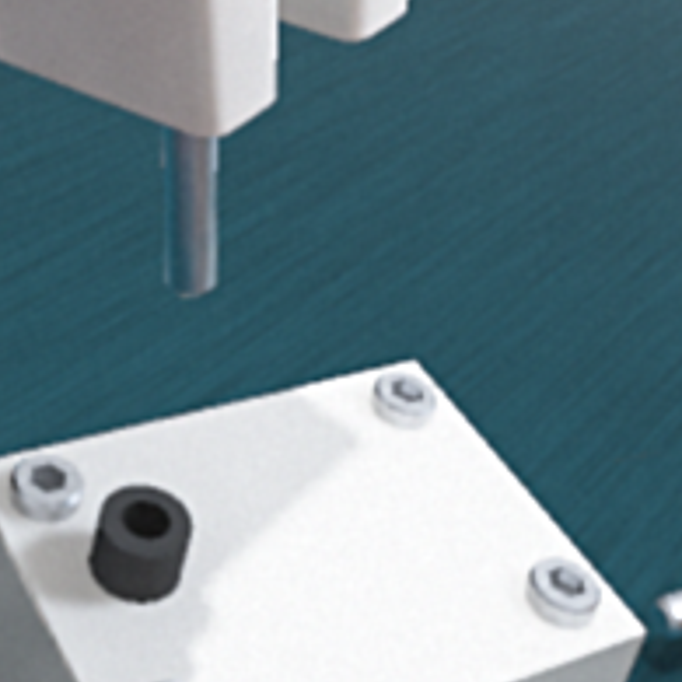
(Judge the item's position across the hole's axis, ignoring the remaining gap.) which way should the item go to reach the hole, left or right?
right

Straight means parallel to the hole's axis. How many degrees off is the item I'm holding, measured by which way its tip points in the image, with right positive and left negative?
11°

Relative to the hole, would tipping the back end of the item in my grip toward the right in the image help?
Yes

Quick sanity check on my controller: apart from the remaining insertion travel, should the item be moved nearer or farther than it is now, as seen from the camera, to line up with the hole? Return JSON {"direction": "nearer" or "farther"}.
{"direction": "nearer"}

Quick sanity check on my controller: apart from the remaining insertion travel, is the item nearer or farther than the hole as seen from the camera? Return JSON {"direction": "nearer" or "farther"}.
{"direction": "farther"}

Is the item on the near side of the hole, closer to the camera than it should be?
No
